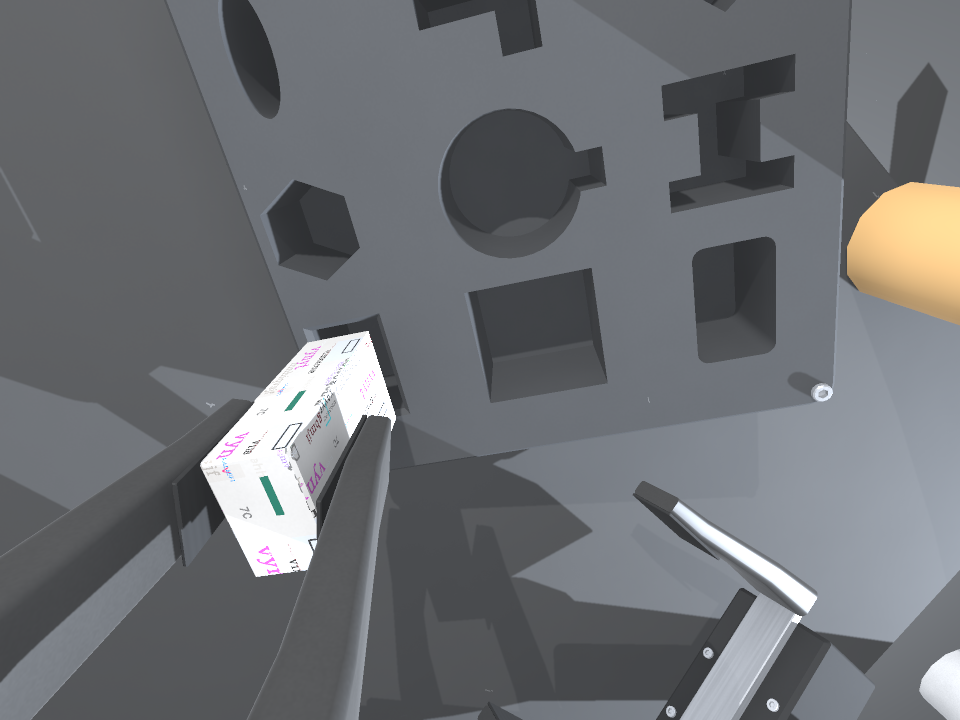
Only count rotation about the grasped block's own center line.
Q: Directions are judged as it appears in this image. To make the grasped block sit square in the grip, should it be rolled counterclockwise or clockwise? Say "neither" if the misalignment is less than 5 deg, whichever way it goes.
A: clockwise
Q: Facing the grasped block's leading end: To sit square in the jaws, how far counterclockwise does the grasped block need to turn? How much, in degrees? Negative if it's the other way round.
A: 18
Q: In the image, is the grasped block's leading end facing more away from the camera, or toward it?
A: away
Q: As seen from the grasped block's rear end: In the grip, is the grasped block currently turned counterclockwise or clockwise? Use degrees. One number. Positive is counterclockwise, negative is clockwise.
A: 18
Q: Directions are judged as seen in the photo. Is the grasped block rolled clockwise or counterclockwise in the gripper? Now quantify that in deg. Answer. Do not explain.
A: counterclockwise, 18 deg
